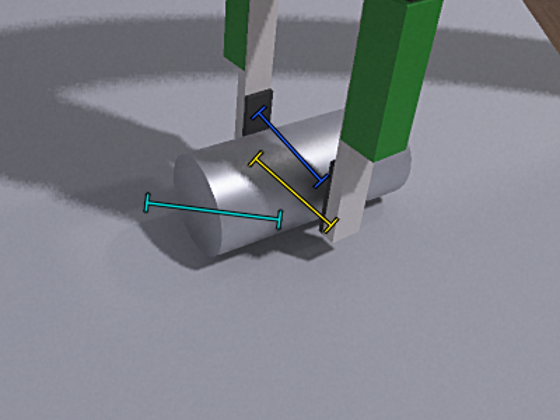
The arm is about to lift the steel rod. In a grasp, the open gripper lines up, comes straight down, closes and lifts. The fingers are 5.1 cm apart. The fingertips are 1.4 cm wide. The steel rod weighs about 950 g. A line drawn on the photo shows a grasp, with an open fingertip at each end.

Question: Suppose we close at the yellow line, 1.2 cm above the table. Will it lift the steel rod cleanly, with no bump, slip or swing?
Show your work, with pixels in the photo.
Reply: Open fingertips: (255, 158) and (331, 225)
Way in: clear.
The fingers overlap it by 2.9 cm from their tips.
Width at the pads: 4.2 cm
Once gripped, the pads press on it head-on.
Weight: about 950 g
Center of mass: (292, 174), 0.1 cm horizontally from the middle of where it's gripped
The pads can hold that.
Answer: Yes.
